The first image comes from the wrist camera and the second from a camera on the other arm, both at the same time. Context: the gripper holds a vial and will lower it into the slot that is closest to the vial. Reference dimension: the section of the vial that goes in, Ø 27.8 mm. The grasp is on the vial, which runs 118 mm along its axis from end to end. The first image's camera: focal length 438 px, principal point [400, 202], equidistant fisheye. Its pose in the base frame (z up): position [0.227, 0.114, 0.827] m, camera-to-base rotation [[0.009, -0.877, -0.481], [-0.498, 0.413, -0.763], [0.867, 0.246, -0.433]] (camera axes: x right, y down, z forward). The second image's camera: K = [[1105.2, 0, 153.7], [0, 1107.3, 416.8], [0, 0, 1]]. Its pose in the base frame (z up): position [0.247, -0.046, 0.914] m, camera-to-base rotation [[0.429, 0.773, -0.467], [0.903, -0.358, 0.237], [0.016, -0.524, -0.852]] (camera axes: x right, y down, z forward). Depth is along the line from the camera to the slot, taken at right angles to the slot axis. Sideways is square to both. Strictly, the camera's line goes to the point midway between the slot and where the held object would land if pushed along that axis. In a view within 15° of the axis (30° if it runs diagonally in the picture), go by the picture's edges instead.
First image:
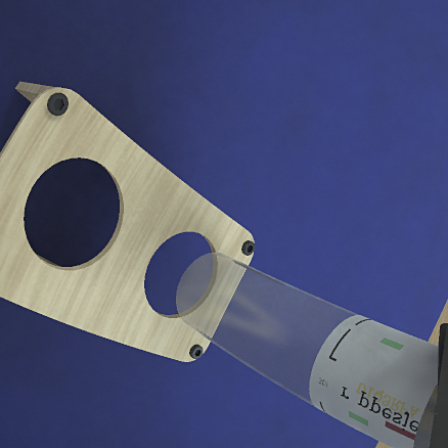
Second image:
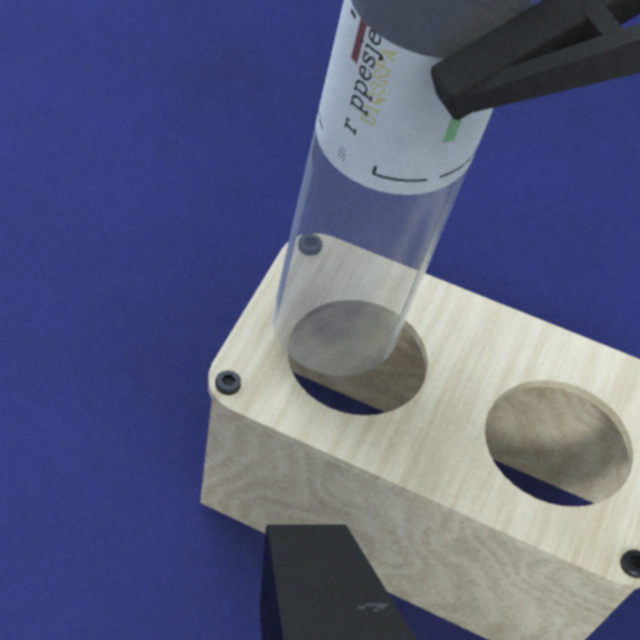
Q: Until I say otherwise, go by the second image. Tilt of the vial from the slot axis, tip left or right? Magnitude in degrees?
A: left, 2°
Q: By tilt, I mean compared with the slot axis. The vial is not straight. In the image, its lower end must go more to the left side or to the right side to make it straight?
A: right
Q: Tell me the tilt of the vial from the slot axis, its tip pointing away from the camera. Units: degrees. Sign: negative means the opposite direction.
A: 1
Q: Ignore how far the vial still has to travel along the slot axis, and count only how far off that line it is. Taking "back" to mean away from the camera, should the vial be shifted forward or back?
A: forward
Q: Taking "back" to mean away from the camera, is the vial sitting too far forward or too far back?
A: too far back
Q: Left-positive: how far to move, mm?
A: -7 mm
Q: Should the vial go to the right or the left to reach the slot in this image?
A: The right
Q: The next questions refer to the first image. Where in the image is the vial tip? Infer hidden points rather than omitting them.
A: [207, 290]
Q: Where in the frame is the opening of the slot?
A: [182, 276]
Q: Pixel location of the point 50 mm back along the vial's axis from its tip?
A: [318, 351]
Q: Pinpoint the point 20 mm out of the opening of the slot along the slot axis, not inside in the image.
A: [219, 298]
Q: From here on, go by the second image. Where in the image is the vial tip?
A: [334, 324]
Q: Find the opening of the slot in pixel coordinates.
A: [357, 355]
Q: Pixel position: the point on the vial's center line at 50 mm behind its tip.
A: [384, 166]
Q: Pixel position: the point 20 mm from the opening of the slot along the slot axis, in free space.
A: [374, 300]
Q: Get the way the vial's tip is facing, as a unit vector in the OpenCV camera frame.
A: [-0.04, 0.50, 0.87]
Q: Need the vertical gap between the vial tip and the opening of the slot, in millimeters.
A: 7 mm
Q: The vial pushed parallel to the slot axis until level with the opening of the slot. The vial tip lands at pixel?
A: [329, 343]
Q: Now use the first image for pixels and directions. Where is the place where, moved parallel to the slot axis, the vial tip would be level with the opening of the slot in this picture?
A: [195, 282]
